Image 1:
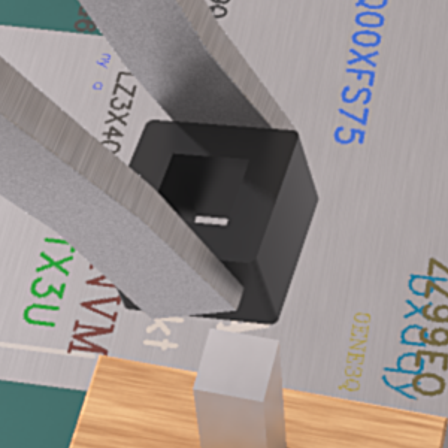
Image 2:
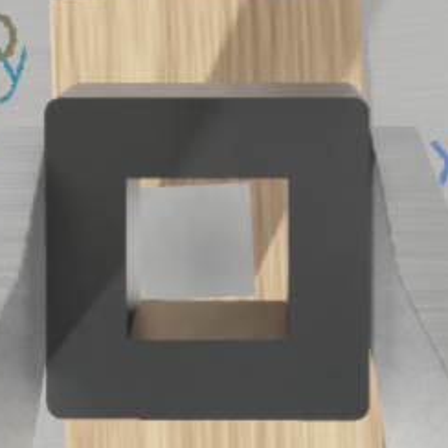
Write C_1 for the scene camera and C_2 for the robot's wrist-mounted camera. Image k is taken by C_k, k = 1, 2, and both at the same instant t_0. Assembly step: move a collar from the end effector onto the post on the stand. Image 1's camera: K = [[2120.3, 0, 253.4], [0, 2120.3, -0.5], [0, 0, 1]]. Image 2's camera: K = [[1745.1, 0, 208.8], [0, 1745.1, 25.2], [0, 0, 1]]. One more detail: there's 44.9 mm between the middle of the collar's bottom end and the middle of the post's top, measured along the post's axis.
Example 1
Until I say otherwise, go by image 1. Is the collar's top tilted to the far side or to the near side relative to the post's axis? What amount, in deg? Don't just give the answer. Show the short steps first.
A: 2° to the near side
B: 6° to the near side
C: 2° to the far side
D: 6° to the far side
Lower end at (222, 251)
10 mm back along its center line: (210, 218)
If it were straight, that would be at (219, 221)
The difference has a component of 4.4 px to the far side
At about 4.41 px/mm, that's 4.4 / 4.41 = 1.0 mm
Its top leans asin(1.0 / 10) = 6° that way, so its lower end points to the near side
Answer: D

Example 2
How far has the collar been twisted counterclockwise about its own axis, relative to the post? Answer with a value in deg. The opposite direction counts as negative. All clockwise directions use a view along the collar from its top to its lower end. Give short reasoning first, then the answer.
Across its lower end, its midline runs from (147, 244) to (299, 259)
Matched to the post, that would run from (146, 247) to (300, 256)
So it's rolled about 3° clockwise
Answer: -3

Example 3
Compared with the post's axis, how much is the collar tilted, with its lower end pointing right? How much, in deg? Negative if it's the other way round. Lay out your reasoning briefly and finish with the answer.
Lower end at (222, 251)
10 mm back along its center line: (210, 218)
If it were straight, that would be at (219, 221)
The difference has a component of 8.9 px left
At about 5.35 px/mm, that's 8.9 / 5.35 = 1.7 mm
Its top leans asin(1.7 / 10) = 10° that way, so its lower end points right
Answer: 10

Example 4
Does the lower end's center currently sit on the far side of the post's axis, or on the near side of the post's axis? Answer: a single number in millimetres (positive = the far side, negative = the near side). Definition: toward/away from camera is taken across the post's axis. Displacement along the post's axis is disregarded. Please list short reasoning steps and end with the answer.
Lower end at (222, 251), post at (236, 364)
Gap along the axis ≈ 44.9 mm
Pushed straight on, it lands at (234, 373)
Its miss has a component of 8.9 px to the near side
Scale that way ≈ 4.21 px/mm
Offset = 8.9 / 4.21 = 2.1 mm
Answer: -2.1
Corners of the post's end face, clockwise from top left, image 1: (210, 328), (279, 340), (263, 401), (192, 388)
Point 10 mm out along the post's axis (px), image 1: (233, 338)
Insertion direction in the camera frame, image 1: [0.05, 0.65, 0.76]
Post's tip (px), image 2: (196, 241)
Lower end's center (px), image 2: (213, 228)
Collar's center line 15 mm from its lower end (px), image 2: (208, 252)
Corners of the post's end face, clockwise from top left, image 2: (137, 188), (249, 182), (255, 295), (142, 301)
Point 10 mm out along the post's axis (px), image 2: (195, 239)
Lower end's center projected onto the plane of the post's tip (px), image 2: (212, 239)
